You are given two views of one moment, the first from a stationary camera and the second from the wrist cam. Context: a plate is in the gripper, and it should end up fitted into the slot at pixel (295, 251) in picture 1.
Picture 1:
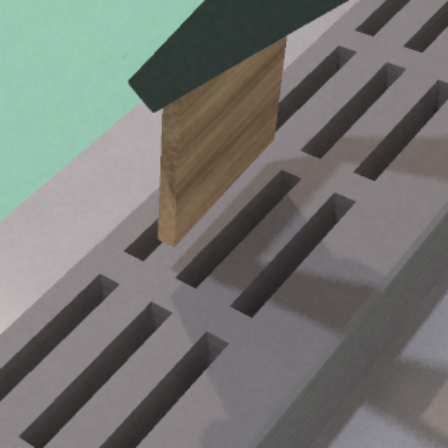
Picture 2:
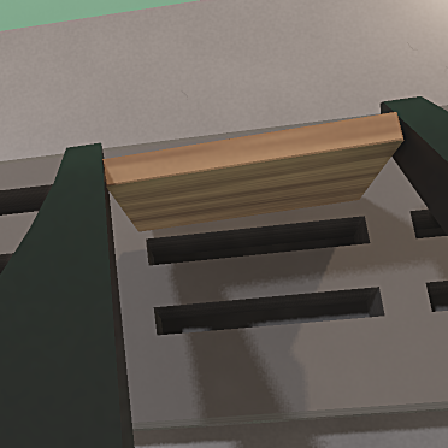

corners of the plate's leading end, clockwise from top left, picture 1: (258,132), (274,139), (174,248), (157,239)
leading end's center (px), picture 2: (244,206)
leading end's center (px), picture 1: (218,187)
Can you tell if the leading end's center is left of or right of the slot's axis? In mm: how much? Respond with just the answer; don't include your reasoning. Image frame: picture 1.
14.7 mm left
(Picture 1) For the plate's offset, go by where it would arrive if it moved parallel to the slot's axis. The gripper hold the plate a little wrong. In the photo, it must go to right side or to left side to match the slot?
Right side
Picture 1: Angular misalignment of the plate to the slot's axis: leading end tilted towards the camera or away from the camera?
away
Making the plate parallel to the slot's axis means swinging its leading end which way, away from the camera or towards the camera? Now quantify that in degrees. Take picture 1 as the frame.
2° towards
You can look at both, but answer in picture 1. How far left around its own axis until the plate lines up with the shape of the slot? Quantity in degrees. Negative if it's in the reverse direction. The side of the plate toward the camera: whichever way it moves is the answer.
2
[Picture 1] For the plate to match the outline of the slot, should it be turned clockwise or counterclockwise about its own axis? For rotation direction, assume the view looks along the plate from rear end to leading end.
clockwise
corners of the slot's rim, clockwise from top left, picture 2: (153,307), (379,286), (385,315), (157,335)
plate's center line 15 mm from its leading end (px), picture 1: (223,129)
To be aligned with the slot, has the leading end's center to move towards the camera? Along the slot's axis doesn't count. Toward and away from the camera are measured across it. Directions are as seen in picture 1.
yes
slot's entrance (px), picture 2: (266,311)
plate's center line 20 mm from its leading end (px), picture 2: (245,185)
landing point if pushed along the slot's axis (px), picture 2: (244,217)
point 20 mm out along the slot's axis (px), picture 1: (300,172)
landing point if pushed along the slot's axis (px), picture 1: (218,220)
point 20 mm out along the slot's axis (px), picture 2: (269,294)
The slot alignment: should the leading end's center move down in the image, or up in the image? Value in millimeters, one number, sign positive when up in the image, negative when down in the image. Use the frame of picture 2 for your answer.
-16.4
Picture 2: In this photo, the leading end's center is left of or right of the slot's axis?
left
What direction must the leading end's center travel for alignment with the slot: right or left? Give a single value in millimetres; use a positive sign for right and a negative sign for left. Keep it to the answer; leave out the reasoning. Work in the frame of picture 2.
2.1
